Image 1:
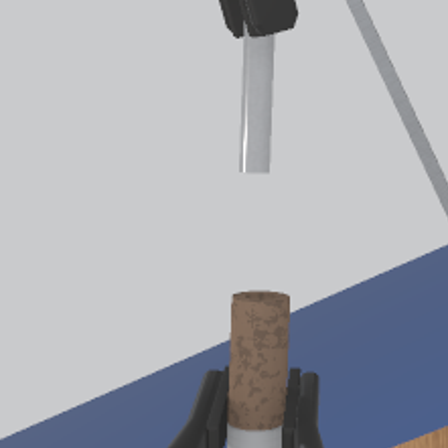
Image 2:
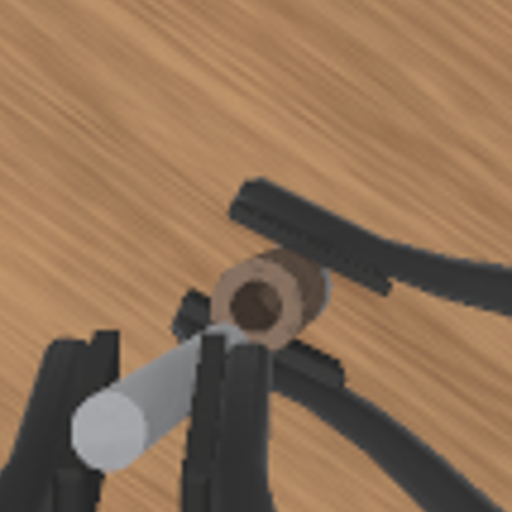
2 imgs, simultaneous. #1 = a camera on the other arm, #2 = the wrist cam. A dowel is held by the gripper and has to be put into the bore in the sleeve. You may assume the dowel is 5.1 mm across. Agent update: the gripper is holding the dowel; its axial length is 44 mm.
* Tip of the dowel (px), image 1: [254, 172]
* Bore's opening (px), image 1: [261, 296]
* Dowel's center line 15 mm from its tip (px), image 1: [257, 83]
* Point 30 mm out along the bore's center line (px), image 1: [267, 120]
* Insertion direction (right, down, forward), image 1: [-0.04, 1.00, 0.03]
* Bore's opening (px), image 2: [256, 306]
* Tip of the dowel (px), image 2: [223, 351]
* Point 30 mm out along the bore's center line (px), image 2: [202, 339]
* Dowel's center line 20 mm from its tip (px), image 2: [180, 381]
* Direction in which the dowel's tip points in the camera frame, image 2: [0.08, 0.13, 0.99]
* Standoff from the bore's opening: 0.0211 m
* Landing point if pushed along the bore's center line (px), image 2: [258, 327]
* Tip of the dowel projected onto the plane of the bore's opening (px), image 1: [250, 297]
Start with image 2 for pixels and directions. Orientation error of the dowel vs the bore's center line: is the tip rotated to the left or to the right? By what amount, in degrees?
0°
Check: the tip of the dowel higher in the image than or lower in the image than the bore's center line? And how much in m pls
0.0021 m lower
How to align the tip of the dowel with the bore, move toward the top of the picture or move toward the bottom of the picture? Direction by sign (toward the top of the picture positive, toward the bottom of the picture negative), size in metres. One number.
0.0021
